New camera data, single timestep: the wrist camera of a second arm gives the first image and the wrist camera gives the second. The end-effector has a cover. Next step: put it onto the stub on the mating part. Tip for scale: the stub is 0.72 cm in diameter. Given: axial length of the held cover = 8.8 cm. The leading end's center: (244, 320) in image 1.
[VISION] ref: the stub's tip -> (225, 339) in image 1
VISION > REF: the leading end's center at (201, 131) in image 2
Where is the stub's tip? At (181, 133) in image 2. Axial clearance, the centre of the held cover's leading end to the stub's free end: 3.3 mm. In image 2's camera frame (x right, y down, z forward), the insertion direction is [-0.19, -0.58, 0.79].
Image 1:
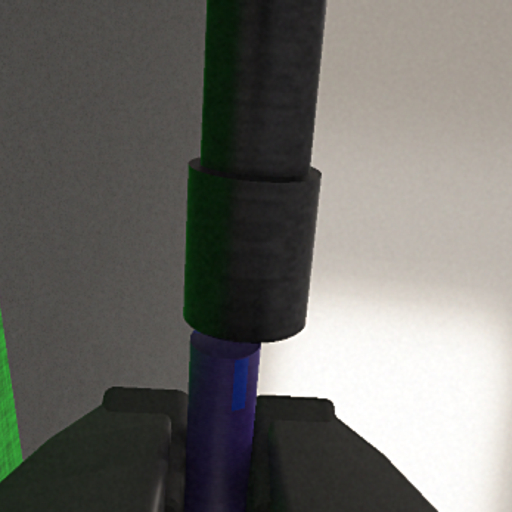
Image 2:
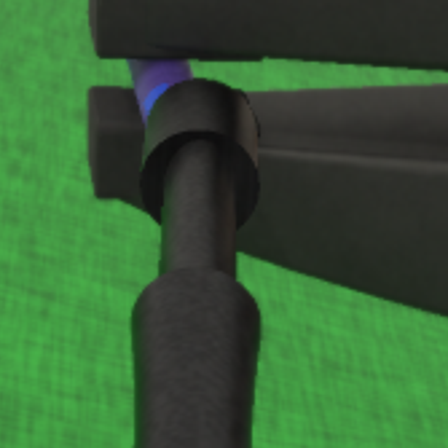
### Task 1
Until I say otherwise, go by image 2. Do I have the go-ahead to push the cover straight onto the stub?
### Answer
No. Tilt the cover's tail end 8° right and 3° to the far side, pivoting on its leading end. Shift the cover 2.2 mm left and 0.9 mm to the far side. Then guide it straight on.
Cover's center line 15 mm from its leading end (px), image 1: (255, 163)
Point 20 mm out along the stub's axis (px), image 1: (238, 142)
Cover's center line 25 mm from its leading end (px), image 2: (198, 232)
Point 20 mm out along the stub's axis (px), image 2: (206, 211)
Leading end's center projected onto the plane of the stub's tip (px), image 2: (197, 119)
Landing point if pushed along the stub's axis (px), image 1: (242, 349)
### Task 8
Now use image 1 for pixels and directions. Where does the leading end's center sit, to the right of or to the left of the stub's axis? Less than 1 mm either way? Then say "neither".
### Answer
Right
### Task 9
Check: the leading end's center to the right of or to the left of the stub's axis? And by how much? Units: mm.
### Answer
1.7 mm right
